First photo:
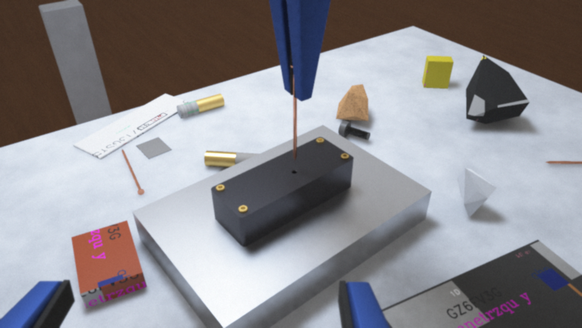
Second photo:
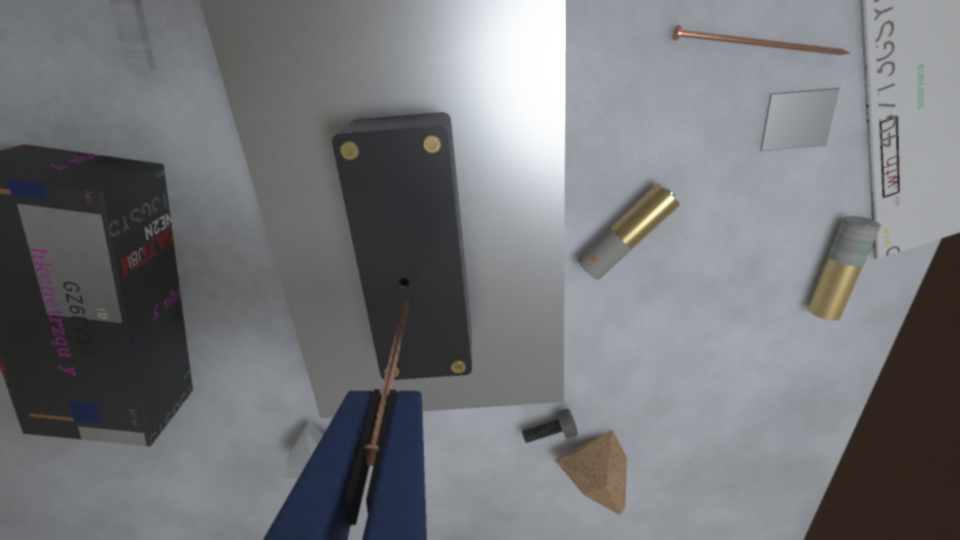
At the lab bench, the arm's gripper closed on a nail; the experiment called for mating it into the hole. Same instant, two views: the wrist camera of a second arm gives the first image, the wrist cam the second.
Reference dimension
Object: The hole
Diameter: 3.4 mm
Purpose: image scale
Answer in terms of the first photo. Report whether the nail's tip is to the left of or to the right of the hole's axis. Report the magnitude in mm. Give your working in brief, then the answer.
Tip at [294, 160], hole at [294, 171]
Gap along the axis ≈ 7.7 mm
Pushed straight in, it lands at [294, 169]
Its miss has a component of 0.6 px to the right
Scale that way ≈ 1.41 px/mm
Offset = 0.6 / 1.41 = 0.4 mm
Answer: 0.4 mm right
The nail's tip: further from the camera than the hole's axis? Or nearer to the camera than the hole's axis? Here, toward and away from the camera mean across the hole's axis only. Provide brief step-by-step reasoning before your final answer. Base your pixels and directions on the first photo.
The first photo: tip at [294, 160], hole at [294, 171]
The second photo: tip at [407, 298], hole at [403, 283]
Let g be the gap along the axis, d the offset away from the first photo's camera, and s the offset to the right in the first photo
s ≈ 0.4 mm
In the first photo it looks 7.8 mm out along the axis: 0.79 g + 0.61 d = 7.8
In the second photo it looks 2.6 mm across the axis (right is positive): 0.95 d - 0.32 s = 2.6
Solving: g = 7.7 mm, d = 2.9 mm
Answer: Further
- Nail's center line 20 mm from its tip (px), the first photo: [295, 136]
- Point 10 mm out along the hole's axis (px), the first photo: [294, 160]
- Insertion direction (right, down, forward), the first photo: [0.00, 0.80, 0.60]
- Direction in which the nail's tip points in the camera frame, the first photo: [0.00, 0.80, 0.60]
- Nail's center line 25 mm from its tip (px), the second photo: [398, 338]
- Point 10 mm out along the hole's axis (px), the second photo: [400, 296]
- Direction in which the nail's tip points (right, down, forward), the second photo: [-0.01, -0.45, 0.89]
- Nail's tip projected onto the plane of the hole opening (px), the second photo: [409, 287]
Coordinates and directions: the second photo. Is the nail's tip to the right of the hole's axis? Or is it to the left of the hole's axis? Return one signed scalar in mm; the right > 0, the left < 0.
2.5
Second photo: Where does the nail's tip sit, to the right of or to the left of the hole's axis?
Right
